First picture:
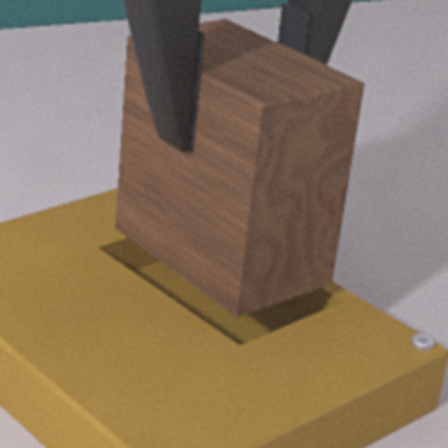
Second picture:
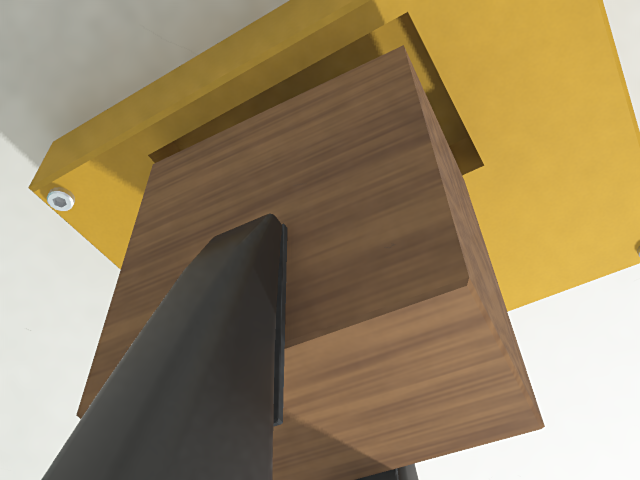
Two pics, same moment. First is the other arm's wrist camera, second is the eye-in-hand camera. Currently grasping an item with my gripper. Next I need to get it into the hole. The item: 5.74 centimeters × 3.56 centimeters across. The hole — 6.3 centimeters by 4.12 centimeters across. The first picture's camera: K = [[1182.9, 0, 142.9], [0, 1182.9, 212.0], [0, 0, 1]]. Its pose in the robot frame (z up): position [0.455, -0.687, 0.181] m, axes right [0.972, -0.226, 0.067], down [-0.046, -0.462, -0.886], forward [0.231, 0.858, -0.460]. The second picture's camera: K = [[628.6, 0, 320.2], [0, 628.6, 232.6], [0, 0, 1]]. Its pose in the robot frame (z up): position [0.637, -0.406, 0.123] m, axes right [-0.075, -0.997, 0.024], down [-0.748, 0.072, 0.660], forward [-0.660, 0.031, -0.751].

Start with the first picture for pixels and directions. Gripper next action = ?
Turn the item 3° anticlockwise, as seen from its rear end. Then slide it straight in.
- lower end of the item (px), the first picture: [220, 256]
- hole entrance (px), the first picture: [217, 273]
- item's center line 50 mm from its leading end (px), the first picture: [237, 98]
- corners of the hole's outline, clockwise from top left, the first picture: [97, 247], [199, 214], [344, 301], [239, 345]
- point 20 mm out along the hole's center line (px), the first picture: [224, 213]
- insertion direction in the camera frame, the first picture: [-0.07, 0.89, 0.46]
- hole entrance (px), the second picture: [318, 160]
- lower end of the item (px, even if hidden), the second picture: [311, 171]
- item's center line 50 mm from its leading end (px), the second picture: [315, 357]
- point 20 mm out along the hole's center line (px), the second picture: [320, 218]
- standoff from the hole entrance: 4.8 mm
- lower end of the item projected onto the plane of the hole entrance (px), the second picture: [311, 158]
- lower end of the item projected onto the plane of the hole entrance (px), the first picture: [218, 270]
